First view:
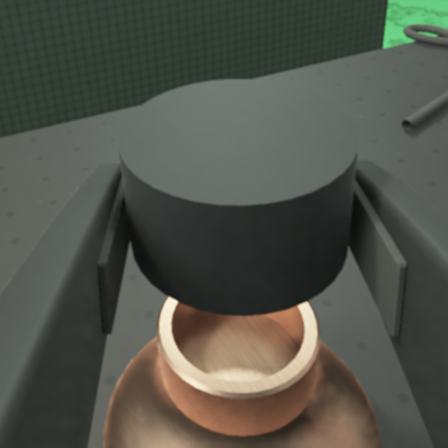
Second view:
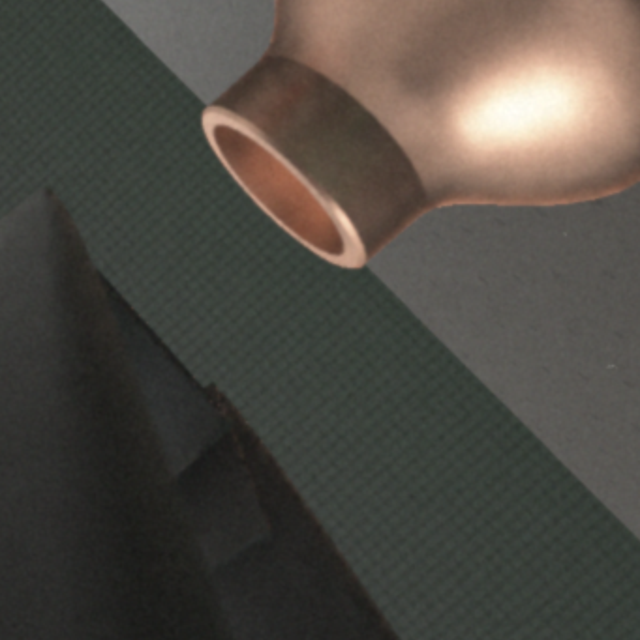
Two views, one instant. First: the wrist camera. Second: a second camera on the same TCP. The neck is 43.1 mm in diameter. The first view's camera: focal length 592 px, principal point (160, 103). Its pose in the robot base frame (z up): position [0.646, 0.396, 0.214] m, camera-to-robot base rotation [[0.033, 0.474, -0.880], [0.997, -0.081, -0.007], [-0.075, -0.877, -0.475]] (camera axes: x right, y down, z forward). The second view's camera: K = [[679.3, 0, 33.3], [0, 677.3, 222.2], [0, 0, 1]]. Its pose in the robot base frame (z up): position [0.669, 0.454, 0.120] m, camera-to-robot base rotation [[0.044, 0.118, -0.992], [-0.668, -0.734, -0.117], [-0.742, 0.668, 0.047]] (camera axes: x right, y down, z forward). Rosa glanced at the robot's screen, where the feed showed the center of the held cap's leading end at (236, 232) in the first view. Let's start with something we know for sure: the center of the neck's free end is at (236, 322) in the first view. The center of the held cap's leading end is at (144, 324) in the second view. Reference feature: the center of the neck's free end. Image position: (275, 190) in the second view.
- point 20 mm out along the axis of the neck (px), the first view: (235, 266)
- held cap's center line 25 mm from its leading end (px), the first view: (235, 138)
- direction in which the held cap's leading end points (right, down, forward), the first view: [0.07, 0.88, 0.48]
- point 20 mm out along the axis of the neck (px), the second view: (199, 256)
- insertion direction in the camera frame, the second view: [0.74, -0.67, -0.05]
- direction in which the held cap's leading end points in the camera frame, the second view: [0.74, -0.67, -0.05]
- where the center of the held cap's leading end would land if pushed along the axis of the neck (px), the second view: (292, 195)
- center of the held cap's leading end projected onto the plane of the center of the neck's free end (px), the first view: (238, 345)
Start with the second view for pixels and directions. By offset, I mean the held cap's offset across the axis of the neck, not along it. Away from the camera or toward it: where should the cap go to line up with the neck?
Away from it
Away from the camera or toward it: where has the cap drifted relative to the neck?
Toward it
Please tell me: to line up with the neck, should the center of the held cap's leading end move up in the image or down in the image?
up
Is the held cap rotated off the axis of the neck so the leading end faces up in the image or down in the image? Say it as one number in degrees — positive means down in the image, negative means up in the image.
0
